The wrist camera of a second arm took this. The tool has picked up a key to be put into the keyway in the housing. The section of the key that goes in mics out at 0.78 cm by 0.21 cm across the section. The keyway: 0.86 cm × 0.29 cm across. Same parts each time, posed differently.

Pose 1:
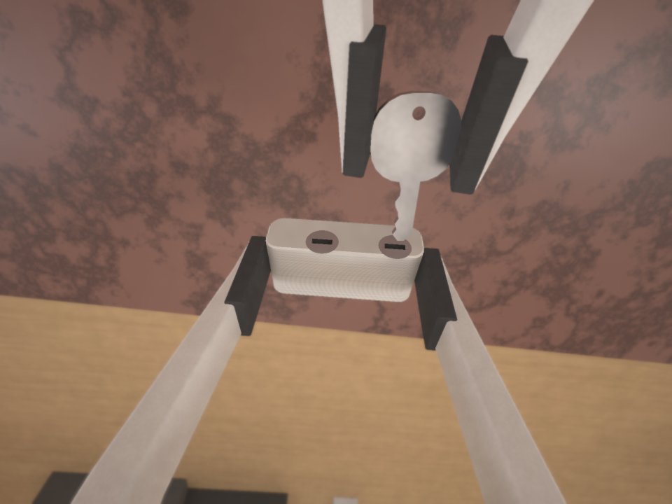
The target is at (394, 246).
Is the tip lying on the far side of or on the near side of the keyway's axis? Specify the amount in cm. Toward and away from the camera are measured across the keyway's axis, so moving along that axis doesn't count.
near side, 0.26 cm

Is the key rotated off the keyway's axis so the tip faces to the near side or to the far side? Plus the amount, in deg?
near side, 8.9°
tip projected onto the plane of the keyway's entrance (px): (397, 251)

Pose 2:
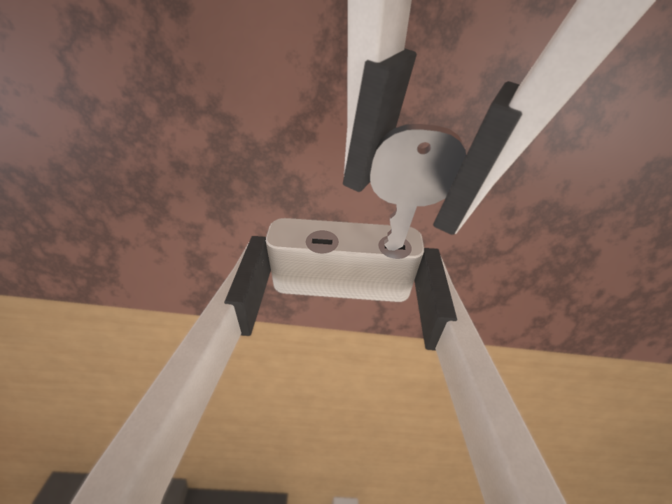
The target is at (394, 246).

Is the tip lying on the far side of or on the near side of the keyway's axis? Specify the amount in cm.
near side, 0.31 cm

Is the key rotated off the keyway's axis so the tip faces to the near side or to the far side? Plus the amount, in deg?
far side, 3.5°
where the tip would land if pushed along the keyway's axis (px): (390, 251)

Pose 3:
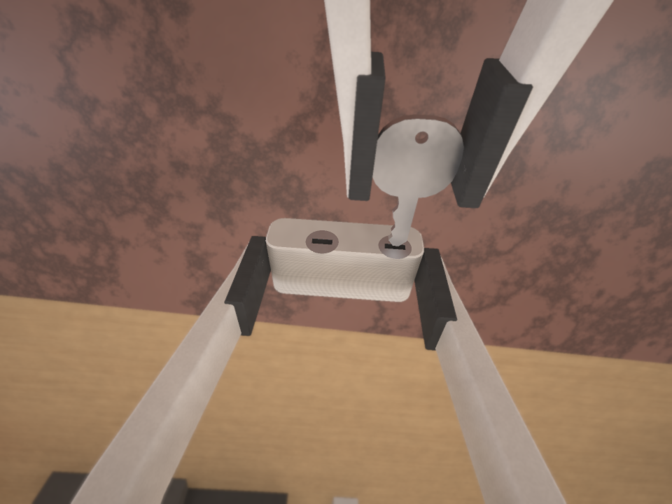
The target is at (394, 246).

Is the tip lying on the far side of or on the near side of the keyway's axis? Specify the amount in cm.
0.00 cm

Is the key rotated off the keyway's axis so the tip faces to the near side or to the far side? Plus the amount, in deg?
0.0°
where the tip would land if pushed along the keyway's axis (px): (394, 246)

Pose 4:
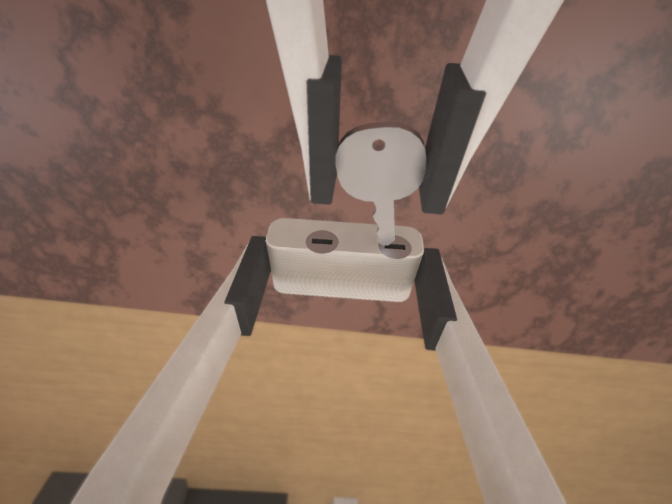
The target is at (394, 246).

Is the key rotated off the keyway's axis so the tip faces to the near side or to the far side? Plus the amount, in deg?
far side, 6.9°
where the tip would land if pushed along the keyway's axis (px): (384, 246)

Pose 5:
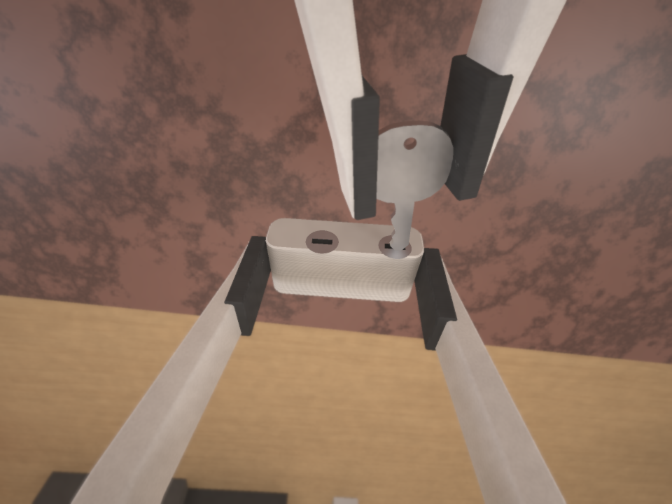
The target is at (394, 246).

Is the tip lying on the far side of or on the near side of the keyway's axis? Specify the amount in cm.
near side, 0.11 cm
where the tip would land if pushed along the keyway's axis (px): (397, 249)

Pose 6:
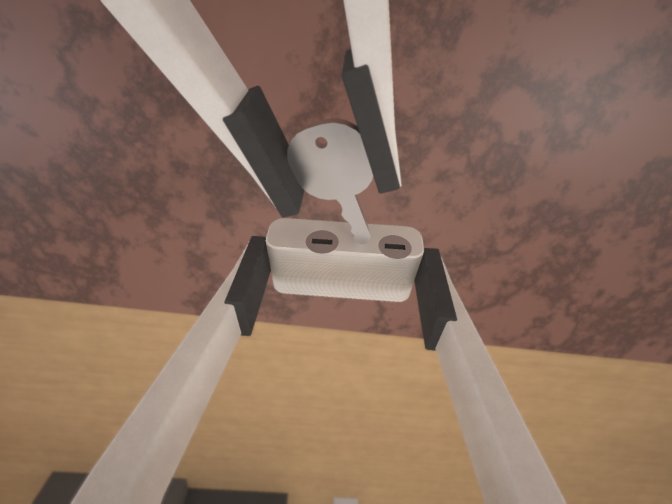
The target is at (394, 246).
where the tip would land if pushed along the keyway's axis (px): (363, 243)

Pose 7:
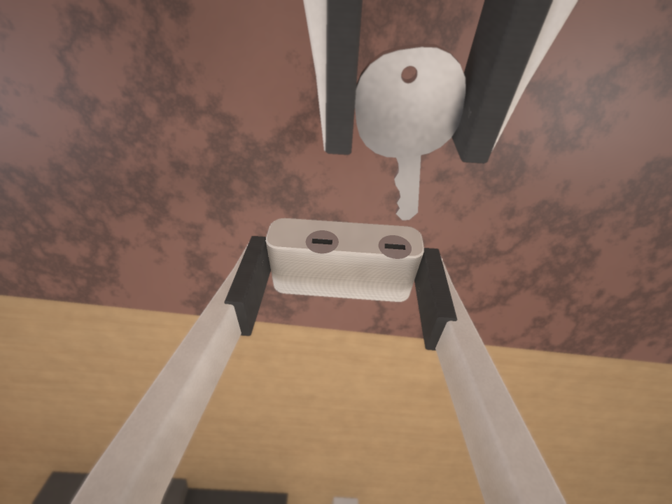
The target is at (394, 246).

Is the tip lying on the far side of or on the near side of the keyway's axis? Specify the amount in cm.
near side, 0.67 cm
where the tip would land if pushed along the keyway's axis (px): (395, 258)

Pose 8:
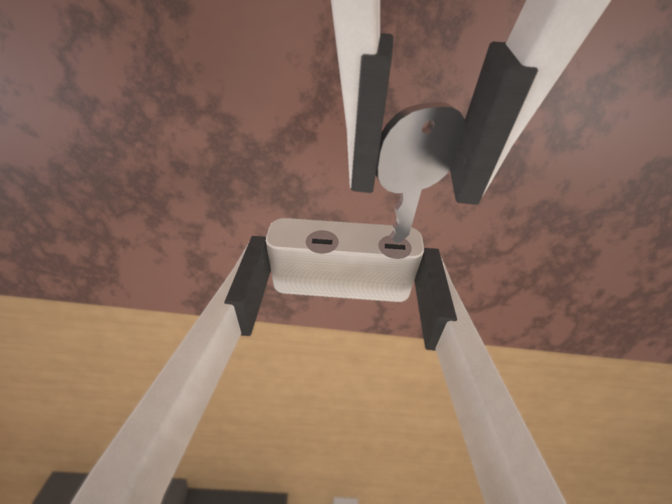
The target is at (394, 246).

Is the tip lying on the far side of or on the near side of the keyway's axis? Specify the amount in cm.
near side, 0.30 cm

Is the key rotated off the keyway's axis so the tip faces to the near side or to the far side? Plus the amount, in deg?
far side, 0.8°
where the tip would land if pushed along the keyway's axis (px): (394, 251)
